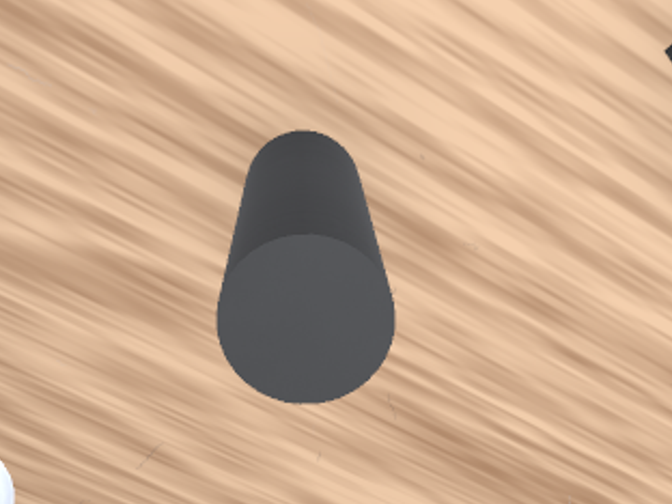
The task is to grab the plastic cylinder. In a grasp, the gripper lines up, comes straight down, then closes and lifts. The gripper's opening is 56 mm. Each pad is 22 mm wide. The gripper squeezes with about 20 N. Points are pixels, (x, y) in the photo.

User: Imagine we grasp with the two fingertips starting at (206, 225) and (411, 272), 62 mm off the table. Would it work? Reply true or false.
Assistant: true
